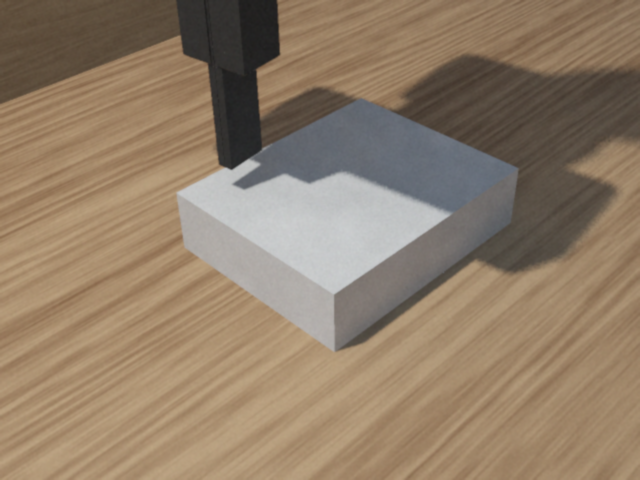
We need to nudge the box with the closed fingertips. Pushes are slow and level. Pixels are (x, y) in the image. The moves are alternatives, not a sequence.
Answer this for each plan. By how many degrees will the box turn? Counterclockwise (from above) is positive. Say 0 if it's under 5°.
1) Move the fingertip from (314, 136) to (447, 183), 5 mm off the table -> -37
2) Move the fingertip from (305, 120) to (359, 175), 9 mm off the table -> -8
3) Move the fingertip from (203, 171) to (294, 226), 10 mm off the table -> 17
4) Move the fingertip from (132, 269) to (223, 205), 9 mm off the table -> -18
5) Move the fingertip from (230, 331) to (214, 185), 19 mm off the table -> -24
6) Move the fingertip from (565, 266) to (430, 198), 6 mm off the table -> 20
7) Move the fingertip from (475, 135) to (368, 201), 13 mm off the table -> 0
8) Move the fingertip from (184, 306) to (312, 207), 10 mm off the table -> -15
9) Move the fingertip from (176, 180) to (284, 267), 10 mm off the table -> 34
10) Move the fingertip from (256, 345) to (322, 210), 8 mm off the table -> -9
